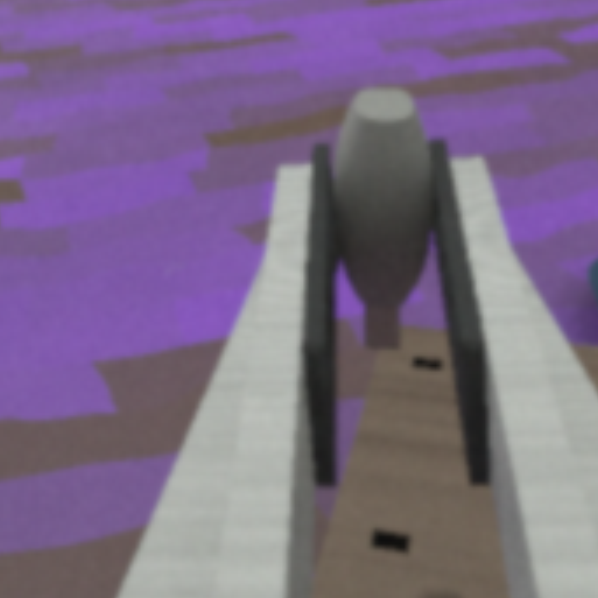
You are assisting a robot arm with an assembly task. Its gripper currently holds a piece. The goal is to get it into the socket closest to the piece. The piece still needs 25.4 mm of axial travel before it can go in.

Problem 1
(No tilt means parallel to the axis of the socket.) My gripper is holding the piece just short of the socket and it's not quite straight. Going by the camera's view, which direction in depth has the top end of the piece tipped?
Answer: Toward the camera
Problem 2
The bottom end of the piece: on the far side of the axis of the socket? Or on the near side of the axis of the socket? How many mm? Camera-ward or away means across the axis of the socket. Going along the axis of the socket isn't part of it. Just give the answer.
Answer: 0 mm
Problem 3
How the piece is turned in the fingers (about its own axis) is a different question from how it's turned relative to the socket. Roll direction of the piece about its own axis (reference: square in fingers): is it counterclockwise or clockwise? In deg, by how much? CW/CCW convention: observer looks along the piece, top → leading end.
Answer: Hard to tell from this view: probably between 20° clockwise and 11° counterclockwise. A closer look or another angle would help.
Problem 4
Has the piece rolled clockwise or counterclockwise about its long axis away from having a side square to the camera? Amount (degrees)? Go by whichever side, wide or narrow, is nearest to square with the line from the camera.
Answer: Hard to tell from this view: somewhere between 12° clockwise and 19° counterclockwise. A closer look or another angle would help.
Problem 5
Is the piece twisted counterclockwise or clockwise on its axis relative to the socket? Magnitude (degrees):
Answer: Unclear from this view: somewhere between 10° clockwise and 21° counterclockwise. A closer look or another angle would help.
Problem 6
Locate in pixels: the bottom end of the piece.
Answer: (381, 341)
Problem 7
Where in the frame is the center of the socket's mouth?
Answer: (390, 541)
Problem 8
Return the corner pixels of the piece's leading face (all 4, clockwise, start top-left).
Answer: (363, 332), (398, 333), (399, 350), (364, 349)
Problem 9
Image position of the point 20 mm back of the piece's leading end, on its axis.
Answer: (382, 197)
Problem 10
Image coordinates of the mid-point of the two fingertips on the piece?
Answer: (382, 195)
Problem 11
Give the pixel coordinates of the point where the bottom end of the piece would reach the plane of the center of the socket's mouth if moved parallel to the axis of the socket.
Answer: (389, 540)
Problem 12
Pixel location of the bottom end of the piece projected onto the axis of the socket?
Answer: (382, 341)
